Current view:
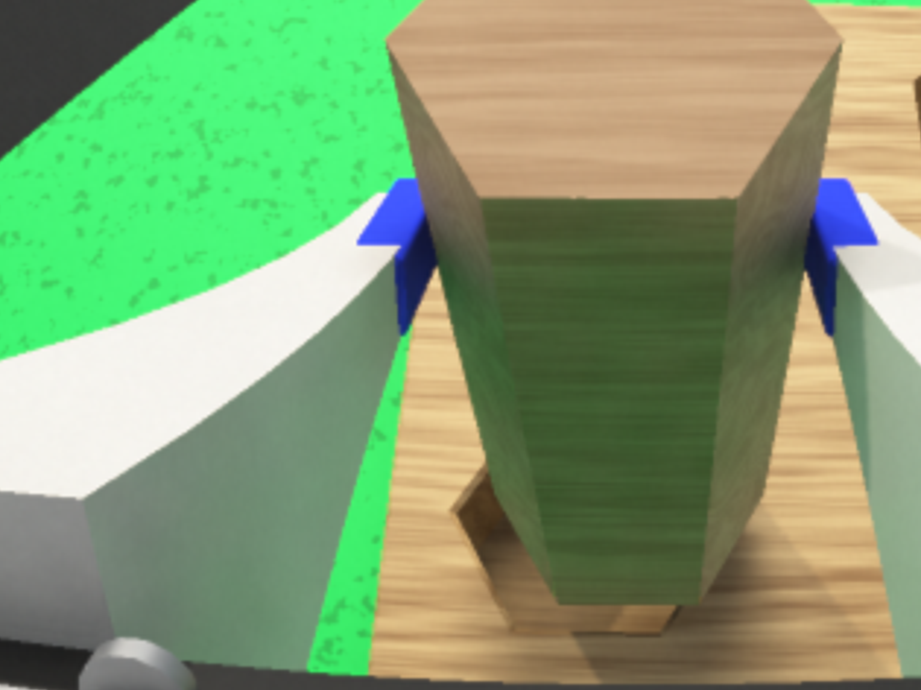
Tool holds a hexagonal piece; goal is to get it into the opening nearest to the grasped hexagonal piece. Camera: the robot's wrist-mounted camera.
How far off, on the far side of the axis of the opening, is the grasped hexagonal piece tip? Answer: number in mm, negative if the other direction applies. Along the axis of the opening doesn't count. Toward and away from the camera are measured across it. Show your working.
Tip at (629, 495), opening at (592, 516)
Gap along the axis ≈ 6.2 mm
Pushed straight in, it lands at (629, 511)
Its miss has a component of 2.2 px away from the camera
Scale that way ≈ 5.92 px/mm
Offset = 2.2 / 5.92 = 0.4 mm
Answer: 0.4
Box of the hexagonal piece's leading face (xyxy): [502, 393, 756, 605]
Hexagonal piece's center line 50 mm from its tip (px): (622, 322)
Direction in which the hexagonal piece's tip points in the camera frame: [0.00, 0.63, 0.77]
